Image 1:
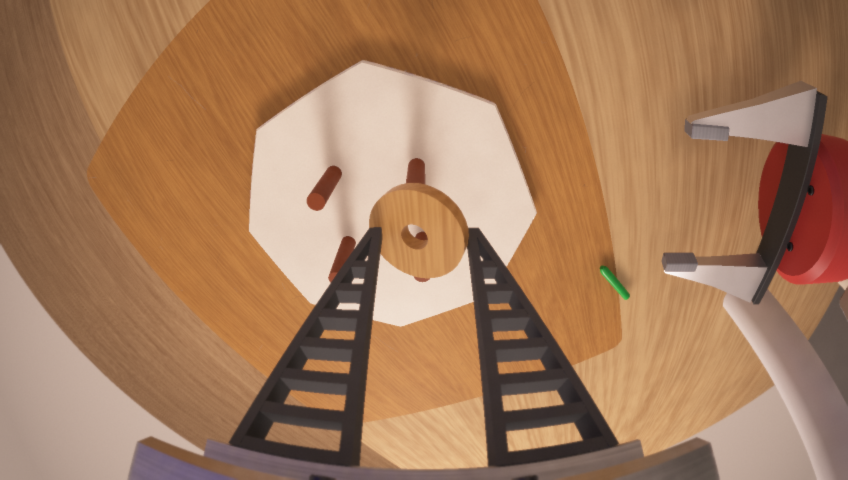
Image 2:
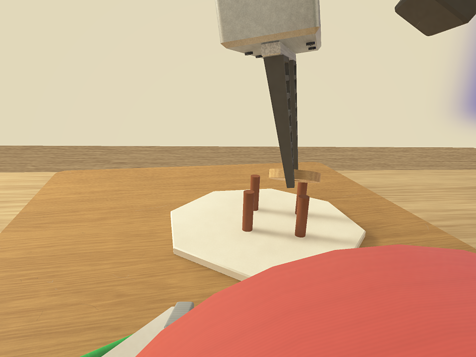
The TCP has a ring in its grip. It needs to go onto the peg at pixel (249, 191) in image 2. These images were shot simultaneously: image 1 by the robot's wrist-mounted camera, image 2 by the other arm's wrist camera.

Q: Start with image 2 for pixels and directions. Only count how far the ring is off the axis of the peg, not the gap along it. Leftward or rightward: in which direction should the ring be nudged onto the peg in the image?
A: Leftward
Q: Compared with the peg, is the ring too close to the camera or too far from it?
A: Too close
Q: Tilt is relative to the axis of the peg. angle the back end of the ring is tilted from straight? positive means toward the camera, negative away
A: -21°
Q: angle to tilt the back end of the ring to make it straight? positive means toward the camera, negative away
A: +21°
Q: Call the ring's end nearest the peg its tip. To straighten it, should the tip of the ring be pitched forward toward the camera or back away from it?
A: The tip should be pitched back away from the camera.
